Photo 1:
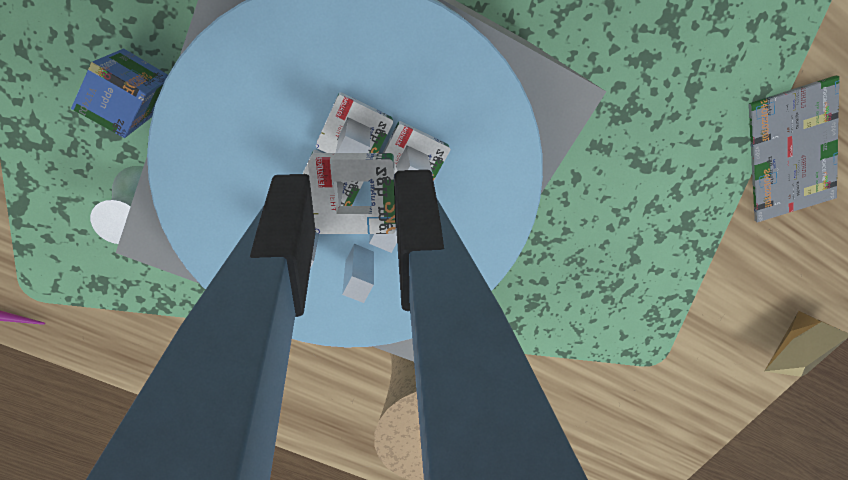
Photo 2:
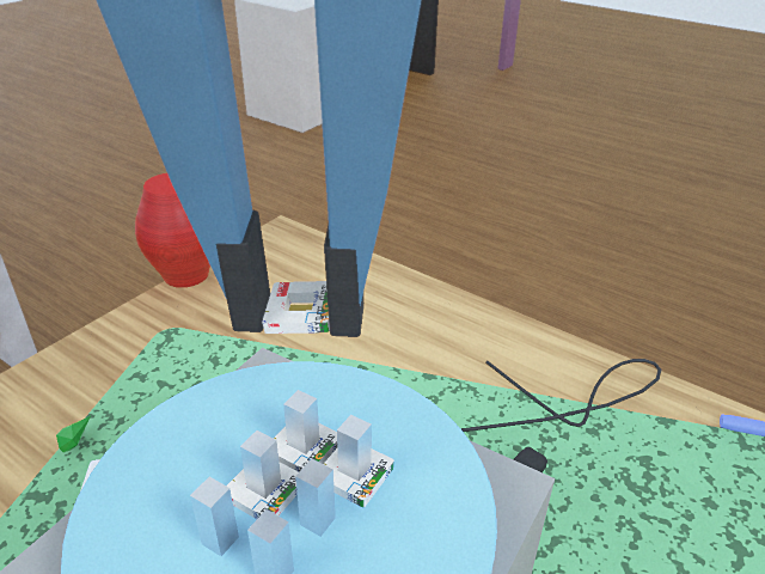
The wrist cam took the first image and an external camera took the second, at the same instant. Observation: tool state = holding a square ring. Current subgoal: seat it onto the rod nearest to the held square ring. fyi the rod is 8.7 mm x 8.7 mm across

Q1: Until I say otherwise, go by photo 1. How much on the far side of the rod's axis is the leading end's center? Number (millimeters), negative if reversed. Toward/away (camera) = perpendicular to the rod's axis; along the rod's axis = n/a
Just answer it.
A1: -3.0
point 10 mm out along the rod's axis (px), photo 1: (350, 163)
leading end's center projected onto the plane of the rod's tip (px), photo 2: (307, 396)
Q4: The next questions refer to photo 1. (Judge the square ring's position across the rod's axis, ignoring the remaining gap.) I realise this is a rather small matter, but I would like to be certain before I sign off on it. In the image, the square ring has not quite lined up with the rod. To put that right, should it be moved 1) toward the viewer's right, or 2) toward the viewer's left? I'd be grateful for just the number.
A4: 2
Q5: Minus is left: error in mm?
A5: 1.9 mm
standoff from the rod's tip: 38.9 mm
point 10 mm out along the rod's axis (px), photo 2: (298, 381)
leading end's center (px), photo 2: (301, 312)
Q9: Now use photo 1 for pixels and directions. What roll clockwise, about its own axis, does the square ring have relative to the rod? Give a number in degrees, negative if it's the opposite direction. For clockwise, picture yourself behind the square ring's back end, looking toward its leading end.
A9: -28
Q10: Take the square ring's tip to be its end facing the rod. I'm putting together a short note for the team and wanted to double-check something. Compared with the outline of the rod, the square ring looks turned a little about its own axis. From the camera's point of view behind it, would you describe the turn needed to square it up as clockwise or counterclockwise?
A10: Clockwise
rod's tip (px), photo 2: (300, 401)
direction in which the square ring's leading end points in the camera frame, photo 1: [0.01, -0.50, 0.86]
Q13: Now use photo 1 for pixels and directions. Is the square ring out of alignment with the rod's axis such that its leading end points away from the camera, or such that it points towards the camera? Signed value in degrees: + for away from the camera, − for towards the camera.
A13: -4
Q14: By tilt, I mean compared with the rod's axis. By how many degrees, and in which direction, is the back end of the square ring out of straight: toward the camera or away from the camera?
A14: 4°, away from the camera
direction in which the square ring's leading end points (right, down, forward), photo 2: [0.08, 0.78, 0.62]
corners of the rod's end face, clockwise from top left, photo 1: (345, 135), (369, 147), (358, 169), (334, 159)
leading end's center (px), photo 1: (355, 190)
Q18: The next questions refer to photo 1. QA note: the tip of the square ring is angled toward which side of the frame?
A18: Right
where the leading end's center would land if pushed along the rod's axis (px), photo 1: (358, 145)
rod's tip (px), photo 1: (352, 153)
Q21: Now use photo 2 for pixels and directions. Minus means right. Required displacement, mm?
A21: 2.9 mm
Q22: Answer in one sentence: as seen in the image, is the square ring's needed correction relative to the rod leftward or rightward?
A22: Its needed correction is leftward.
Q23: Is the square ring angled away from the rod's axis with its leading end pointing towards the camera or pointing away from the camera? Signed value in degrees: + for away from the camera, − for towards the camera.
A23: 2
